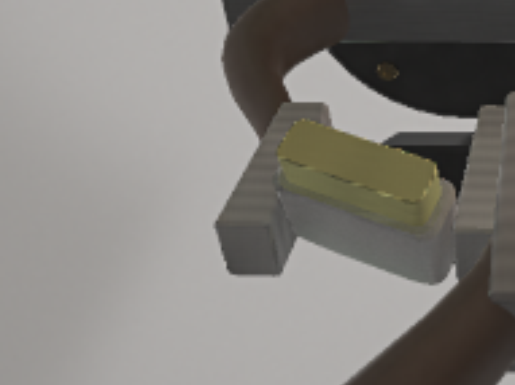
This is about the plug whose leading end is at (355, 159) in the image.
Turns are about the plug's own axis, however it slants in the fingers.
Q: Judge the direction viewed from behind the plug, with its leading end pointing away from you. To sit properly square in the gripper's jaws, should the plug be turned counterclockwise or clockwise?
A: clockwise
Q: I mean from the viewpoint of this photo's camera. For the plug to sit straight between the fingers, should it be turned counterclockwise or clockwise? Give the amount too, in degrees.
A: 16° counterclockwise
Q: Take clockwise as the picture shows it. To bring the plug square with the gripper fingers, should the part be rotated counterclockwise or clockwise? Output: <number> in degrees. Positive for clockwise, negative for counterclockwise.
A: -16
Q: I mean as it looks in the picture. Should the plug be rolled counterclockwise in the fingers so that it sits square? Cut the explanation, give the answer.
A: yes
